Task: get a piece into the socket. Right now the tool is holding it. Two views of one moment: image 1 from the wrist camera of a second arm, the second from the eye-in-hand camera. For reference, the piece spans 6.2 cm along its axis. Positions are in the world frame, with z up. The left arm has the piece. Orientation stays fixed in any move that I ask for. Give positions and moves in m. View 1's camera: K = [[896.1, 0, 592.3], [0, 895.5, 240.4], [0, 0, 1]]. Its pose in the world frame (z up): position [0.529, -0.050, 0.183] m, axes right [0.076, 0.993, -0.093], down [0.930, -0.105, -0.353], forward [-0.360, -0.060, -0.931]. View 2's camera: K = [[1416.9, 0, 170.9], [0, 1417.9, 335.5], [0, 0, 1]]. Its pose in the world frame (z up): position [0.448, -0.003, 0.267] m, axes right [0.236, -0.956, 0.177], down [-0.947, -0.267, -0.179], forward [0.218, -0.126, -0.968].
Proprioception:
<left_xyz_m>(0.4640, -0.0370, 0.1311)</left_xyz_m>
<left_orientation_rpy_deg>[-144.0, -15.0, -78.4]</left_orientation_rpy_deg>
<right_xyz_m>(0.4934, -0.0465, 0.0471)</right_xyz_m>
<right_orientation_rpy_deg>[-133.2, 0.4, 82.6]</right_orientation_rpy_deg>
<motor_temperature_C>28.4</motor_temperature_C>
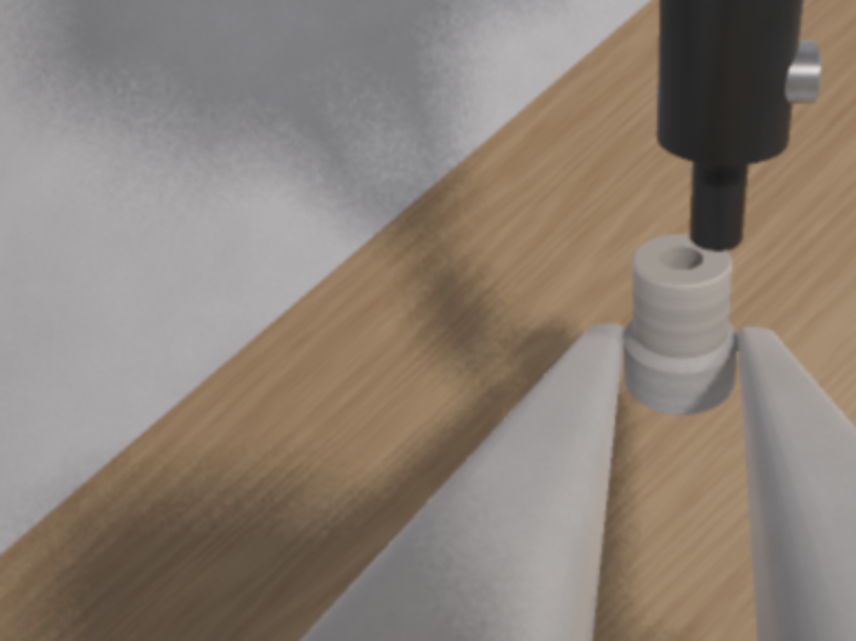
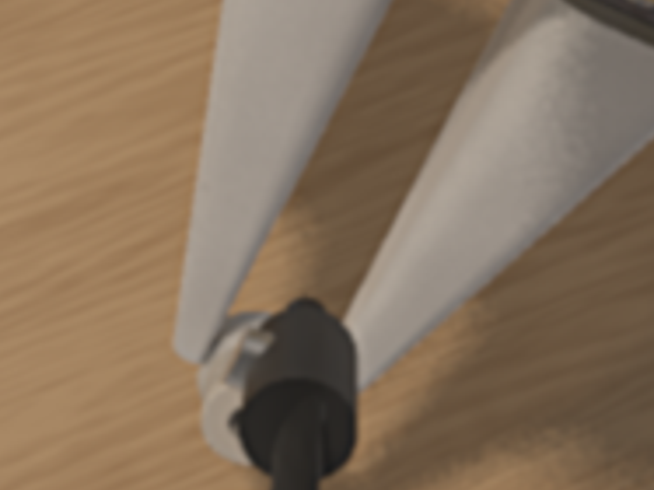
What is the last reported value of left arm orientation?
[-144.0, -15.0, -78.4]

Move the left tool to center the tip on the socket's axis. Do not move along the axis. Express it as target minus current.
(-0.0223, -0.0009, -0.0175)
